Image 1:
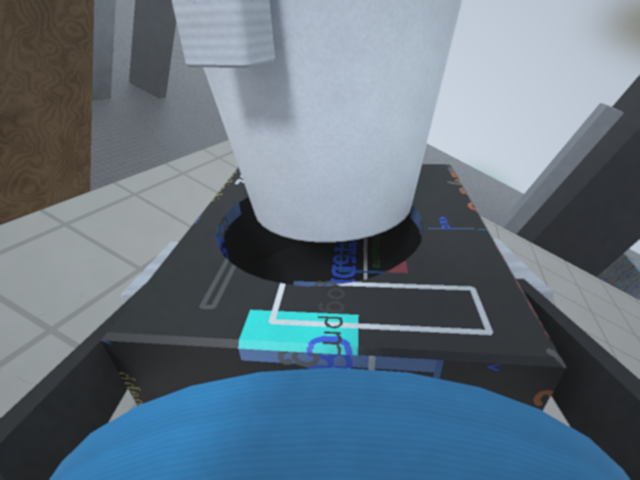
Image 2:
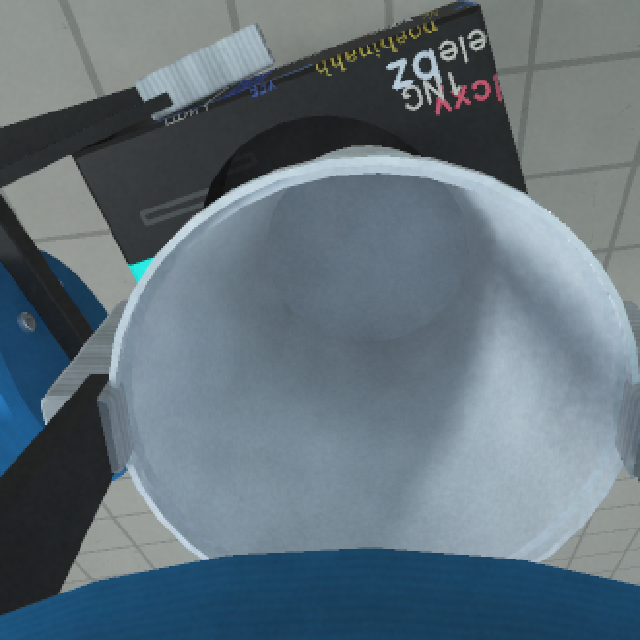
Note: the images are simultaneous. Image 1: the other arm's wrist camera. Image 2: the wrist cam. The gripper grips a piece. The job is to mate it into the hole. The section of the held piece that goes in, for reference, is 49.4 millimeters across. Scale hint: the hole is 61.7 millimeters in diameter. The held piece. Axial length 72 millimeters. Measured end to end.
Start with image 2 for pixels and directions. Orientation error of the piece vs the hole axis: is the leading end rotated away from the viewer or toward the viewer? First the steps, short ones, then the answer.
If it were straight, the piece would be seen about 21° from end-on
It's seen about 19° from end-on
Its back end leans 21 - 19 = 2° toward the viewer, so its leading end points away from the viewer
Answer: Away
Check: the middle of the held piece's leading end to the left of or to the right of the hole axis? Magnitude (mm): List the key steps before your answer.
Leading end at (366, 250), hole at (327, 246)
Gap along the axis ≈ 1.9 mm
Pushed straight in, it lands at (367, 247)
Its miss has a component of 39.0 px to the right
Scale that way ≈ 4.18 px/mm
Offset = 39.0 / 4.18 = 9.3 mm
Answer: Right, 9.3 mm
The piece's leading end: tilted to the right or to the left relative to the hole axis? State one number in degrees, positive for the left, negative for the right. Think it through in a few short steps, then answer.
Leading end at (366, 250)
50 mm back along its center line: (370, 347)
If it were straight, that would be at (364, 357)
The difference has a component of 4.4 px to the right
At about 5.91 px/mm, that's 4.4 / 5.91 = 0.7 mm
Its back end leans asin(0.7 / 50) = 1° that way, so its leading end points to the left
Answer: 1
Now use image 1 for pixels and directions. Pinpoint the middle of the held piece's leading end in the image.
(332, 201)
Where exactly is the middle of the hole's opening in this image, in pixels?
(319, 219)
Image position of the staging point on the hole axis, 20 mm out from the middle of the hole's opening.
(316, 156)
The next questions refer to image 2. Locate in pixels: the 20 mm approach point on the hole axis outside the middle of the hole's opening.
(322, 280)
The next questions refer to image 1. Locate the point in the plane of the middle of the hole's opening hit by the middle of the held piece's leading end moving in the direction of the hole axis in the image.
(332, 206)
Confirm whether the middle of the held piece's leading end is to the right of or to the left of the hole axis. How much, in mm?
Right, 4.1 mm
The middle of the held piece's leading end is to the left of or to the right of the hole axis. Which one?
Right
